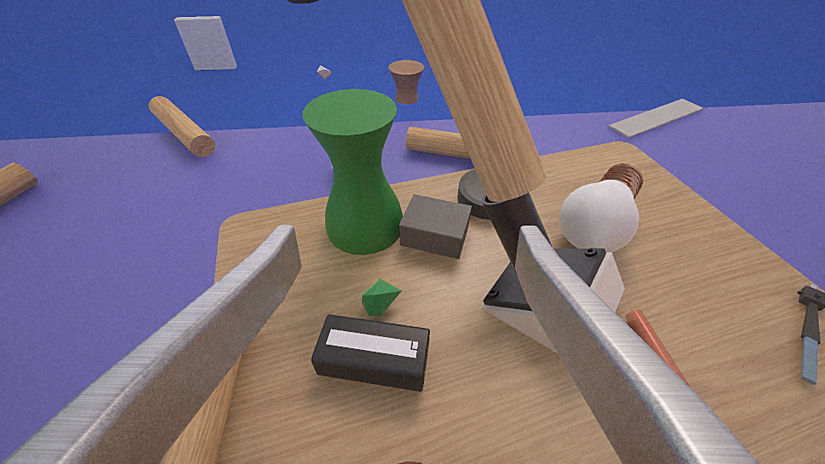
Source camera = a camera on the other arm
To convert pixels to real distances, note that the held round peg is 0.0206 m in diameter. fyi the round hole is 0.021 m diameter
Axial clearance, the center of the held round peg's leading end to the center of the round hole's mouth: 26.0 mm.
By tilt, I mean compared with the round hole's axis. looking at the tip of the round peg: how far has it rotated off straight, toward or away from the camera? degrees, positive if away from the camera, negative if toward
-3°

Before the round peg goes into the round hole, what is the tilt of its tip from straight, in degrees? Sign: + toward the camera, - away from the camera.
+3°

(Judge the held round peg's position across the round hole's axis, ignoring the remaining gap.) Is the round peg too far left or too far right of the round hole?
right

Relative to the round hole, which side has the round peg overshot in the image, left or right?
Right

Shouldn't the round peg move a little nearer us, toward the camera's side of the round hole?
No

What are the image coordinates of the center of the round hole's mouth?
(503, 192)

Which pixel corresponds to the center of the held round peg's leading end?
(516, 186)

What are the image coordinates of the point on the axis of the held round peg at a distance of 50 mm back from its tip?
(457, 43)

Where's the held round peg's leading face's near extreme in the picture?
(521, 195)

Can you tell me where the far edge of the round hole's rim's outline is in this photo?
(500, 185)

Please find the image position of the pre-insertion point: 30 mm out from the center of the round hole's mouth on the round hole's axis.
(480, 142)

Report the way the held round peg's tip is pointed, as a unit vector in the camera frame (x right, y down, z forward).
[0.44, 0.86, 0.28]

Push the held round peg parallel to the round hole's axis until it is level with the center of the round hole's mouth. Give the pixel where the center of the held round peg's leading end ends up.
(542, 247)

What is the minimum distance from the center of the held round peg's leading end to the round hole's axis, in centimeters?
6.65 cm
